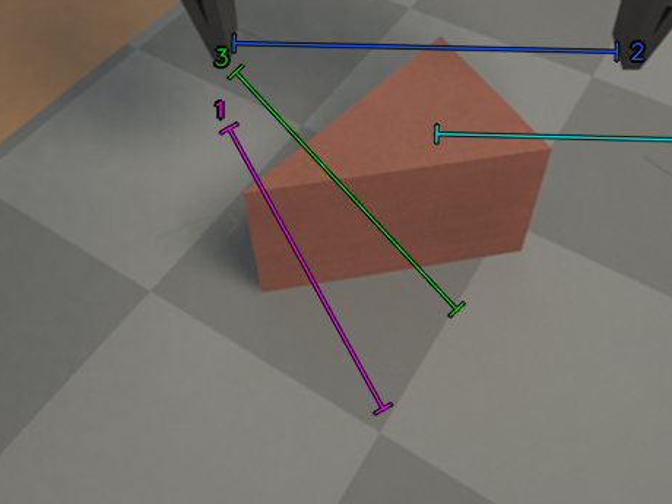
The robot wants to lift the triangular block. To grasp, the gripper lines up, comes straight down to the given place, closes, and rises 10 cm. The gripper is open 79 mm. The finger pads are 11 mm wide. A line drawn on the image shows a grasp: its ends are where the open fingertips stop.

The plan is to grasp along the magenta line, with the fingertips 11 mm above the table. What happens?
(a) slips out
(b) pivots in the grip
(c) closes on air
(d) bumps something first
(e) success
e
